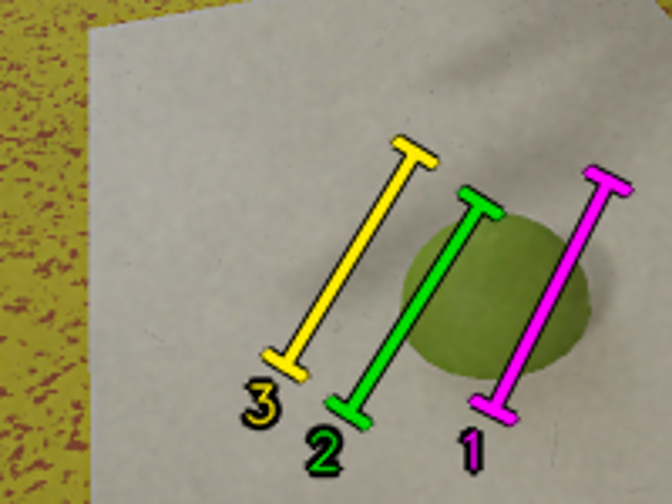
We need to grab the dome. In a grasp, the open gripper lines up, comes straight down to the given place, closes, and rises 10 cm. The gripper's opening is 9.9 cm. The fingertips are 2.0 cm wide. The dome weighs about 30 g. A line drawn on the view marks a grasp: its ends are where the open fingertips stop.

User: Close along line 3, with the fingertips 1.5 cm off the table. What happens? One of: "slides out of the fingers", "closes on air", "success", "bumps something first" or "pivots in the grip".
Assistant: closes on air
